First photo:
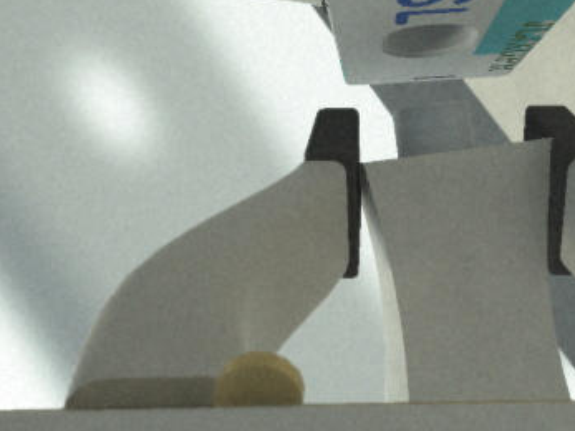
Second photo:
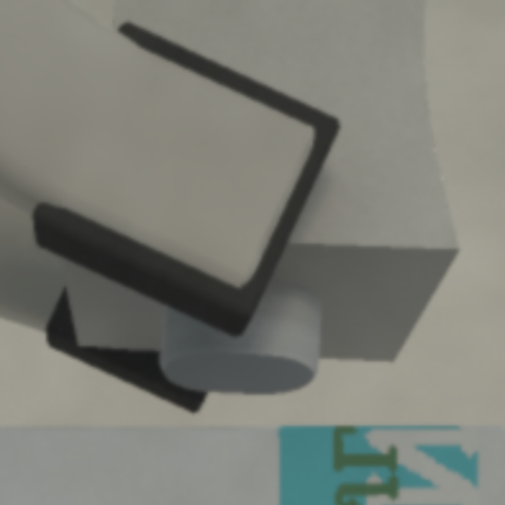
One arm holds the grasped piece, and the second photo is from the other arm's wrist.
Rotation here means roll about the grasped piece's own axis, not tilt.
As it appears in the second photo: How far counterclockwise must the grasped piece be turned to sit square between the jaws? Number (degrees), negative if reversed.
-5.5
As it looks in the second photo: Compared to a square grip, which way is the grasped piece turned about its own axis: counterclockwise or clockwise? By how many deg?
counterclockwise, 5.5 degrees
